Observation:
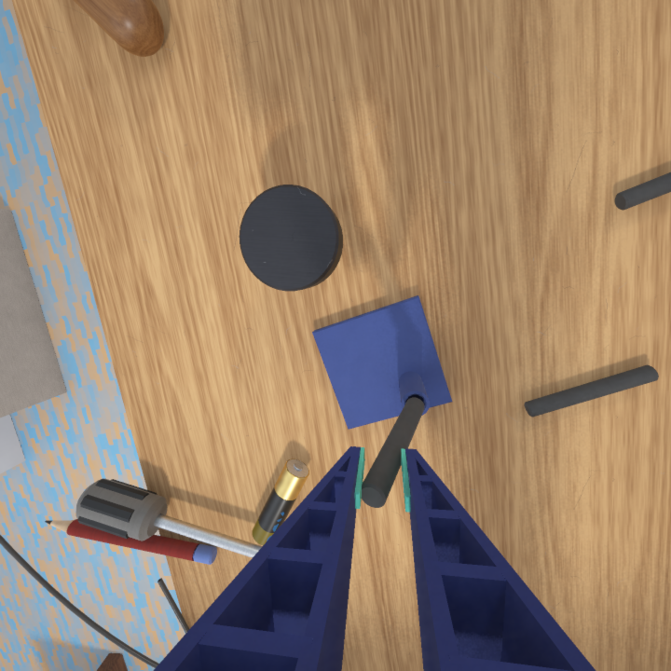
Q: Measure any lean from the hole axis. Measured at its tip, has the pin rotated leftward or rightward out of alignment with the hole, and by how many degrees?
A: Rightward, 18°
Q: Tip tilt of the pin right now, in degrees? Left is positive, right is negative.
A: -18°
